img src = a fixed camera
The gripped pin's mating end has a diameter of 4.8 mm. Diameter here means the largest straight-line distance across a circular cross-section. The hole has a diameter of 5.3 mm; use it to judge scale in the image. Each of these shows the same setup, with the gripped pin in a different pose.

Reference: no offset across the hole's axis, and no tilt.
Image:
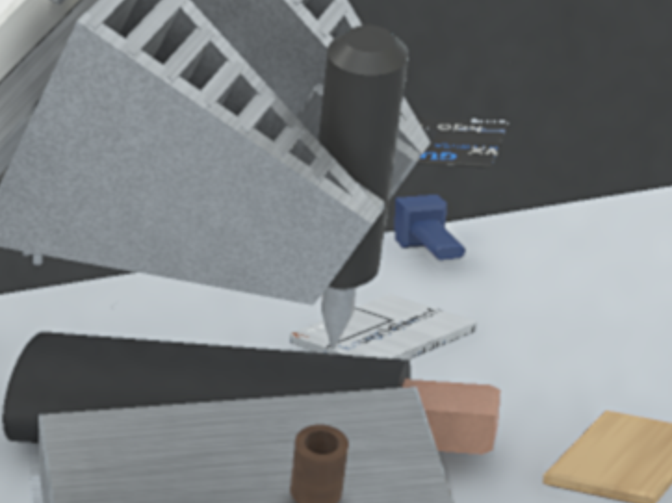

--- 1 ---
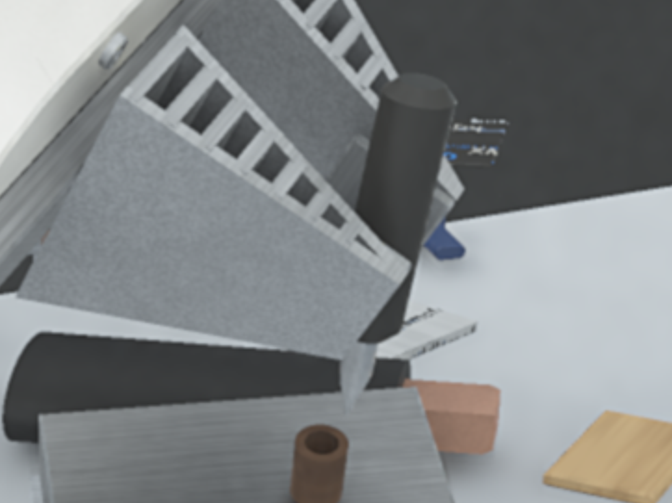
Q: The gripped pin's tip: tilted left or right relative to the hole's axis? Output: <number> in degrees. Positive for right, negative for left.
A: -5
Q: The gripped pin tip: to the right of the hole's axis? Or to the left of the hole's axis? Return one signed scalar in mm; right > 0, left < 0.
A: 3.1
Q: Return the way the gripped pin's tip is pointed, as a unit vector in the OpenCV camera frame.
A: [-0.12, 0.84, 0.54]

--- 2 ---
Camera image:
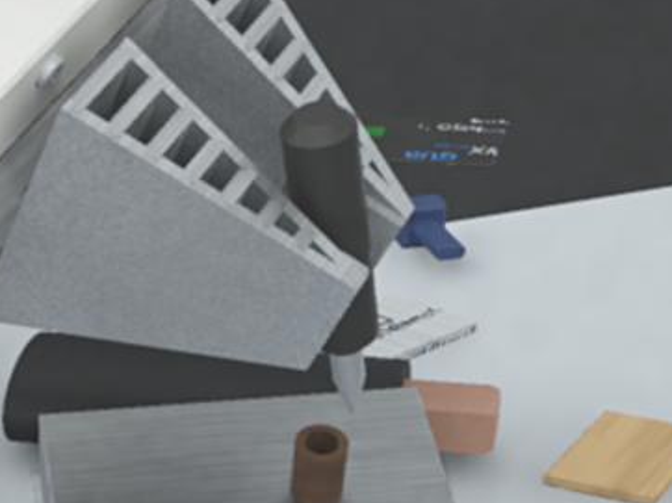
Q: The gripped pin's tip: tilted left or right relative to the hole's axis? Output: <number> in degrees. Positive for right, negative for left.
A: 11
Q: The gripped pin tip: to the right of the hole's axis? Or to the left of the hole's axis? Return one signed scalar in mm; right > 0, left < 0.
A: 4.2
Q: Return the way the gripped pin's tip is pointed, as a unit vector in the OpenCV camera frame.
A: [0.20, 0.72, 0.67]

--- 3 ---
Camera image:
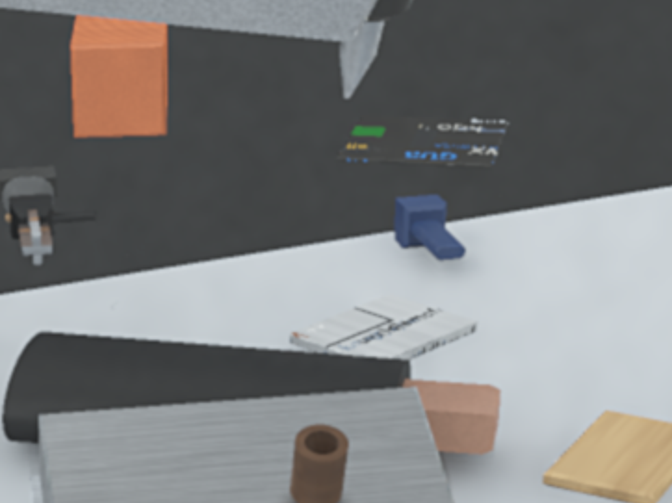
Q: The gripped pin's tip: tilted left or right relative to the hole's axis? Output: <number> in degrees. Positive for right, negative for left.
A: -6
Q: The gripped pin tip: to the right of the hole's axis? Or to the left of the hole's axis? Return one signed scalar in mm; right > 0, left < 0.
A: -2.0
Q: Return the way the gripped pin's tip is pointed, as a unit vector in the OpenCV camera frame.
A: [-0.09, 0.67, 0.74]

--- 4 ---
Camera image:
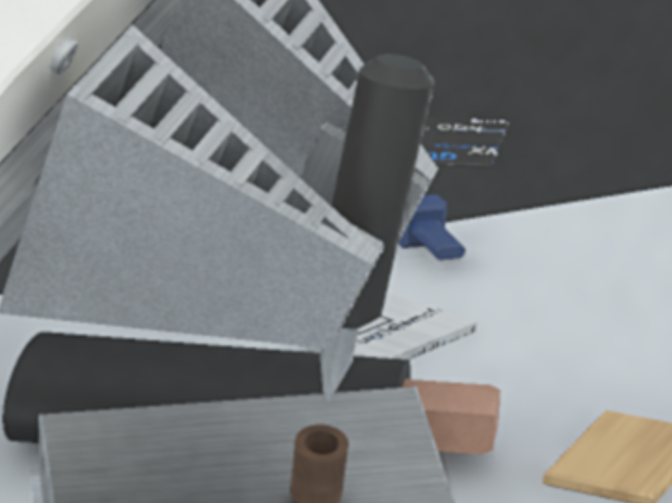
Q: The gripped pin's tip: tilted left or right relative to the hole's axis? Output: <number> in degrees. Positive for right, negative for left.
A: -5
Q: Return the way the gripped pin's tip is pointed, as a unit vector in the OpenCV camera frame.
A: [-0.12, 0.85, 0.52]

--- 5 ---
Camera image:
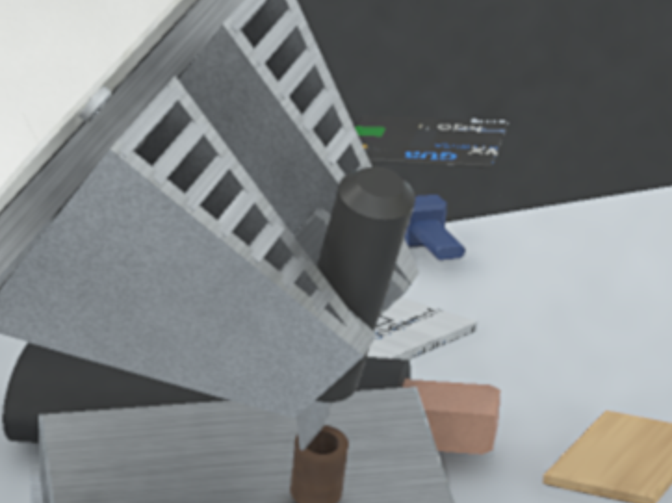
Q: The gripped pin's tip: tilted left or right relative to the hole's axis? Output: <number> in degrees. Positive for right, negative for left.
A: -7
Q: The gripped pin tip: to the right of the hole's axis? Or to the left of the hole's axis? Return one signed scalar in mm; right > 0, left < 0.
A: -2.9
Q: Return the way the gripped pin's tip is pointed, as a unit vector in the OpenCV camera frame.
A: [-0.10, 0.64, 0.76]

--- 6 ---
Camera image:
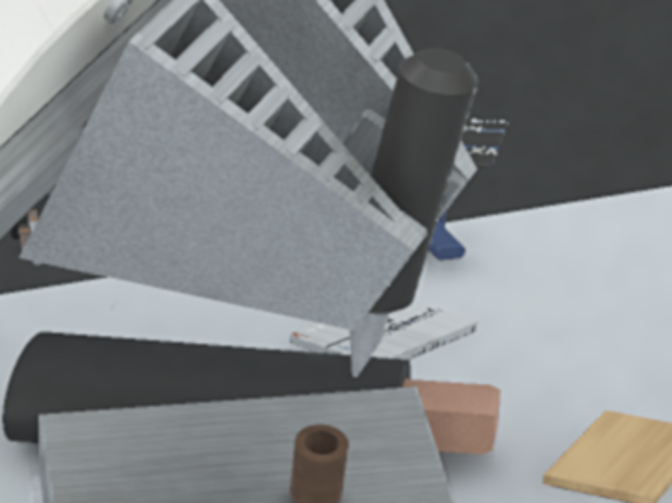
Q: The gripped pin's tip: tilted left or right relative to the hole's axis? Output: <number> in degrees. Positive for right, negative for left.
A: -7
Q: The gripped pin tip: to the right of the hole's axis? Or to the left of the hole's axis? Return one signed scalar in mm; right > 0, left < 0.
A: 3.6
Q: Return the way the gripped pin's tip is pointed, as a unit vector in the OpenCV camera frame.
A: [-0.12, 0.73, 0.68]

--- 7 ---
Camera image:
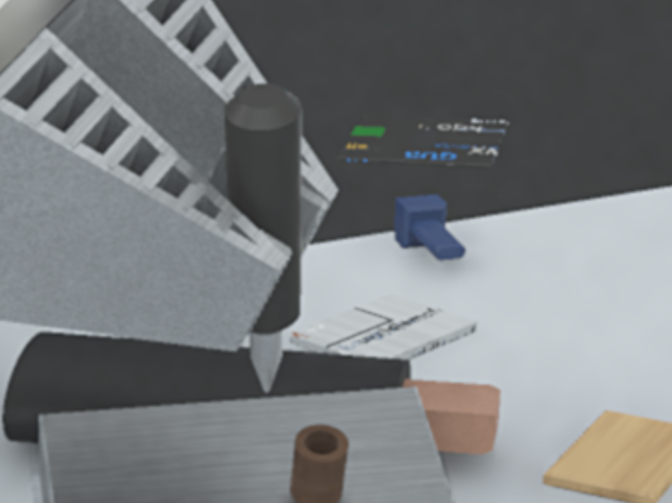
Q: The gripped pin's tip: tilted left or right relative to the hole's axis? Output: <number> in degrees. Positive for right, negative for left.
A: 4
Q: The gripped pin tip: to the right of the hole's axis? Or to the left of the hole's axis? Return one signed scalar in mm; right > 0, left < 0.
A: -9.1
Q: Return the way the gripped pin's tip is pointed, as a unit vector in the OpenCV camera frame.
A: [0.09, 0.70, 0.70]
